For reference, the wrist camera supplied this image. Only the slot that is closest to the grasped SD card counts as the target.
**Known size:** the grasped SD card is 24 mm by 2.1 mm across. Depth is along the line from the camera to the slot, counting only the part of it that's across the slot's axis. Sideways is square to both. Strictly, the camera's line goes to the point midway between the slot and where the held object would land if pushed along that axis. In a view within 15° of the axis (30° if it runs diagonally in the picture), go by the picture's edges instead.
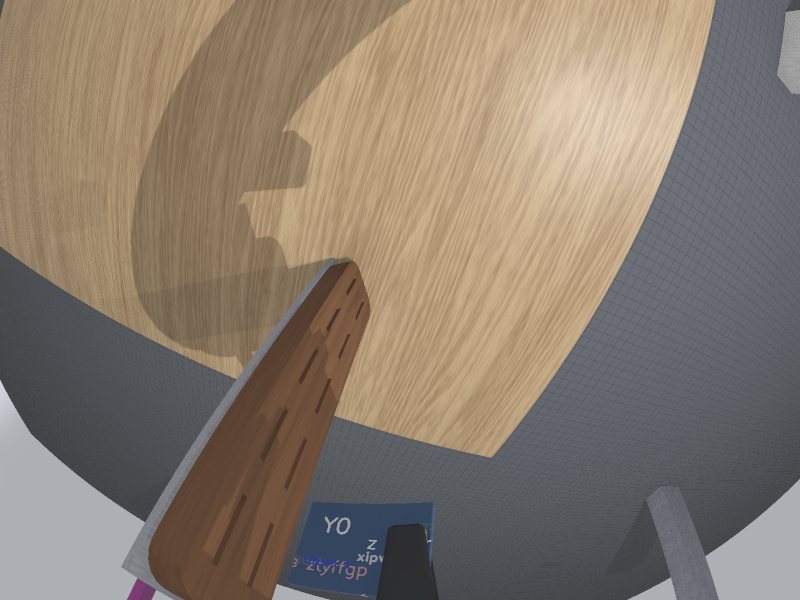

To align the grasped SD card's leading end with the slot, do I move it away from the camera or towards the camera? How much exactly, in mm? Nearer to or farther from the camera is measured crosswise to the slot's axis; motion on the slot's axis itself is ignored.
towards, 0.1 mm
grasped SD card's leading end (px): (301, 542)
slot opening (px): (229, 529)
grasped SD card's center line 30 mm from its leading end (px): (422, 549)
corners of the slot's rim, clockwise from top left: (242, 493), (247, 498), (217, 566), (211, 563)
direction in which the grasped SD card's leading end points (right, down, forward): [-0.96, 0.17, 0.20]
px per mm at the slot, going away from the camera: 2.4
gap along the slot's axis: 23.9 mm
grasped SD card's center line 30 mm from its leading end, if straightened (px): (422, 549)
